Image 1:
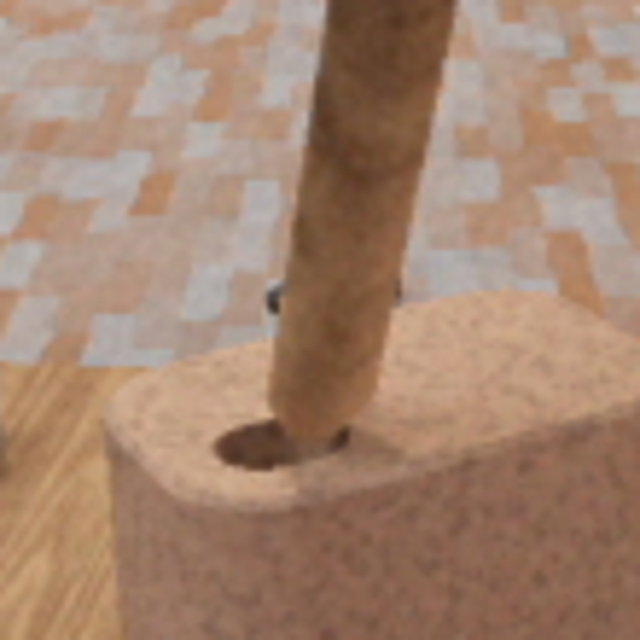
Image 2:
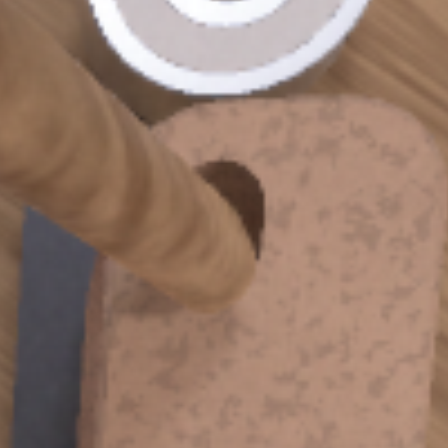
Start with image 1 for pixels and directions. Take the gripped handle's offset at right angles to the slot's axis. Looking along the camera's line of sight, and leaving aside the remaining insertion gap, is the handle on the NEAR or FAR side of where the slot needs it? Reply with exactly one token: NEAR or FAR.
FAR
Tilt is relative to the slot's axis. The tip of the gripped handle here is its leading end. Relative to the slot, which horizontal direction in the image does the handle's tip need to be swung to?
Right
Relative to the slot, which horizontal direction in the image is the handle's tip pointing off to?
Left
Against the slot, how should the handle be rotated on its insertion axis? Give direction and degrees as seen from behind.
Clockwise 26.7°
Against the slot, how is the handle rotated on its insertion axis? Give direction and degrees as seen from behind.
Anticlockwise 26.7°
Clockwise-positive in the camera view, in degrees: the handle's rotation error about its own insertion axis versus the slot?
-26.7°
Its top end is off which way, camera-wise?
Toward the camera.
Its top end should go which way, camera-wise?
Away from the camera.
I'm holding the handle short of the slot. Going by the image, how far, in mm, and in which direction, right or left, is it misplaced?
3.5 mm, right
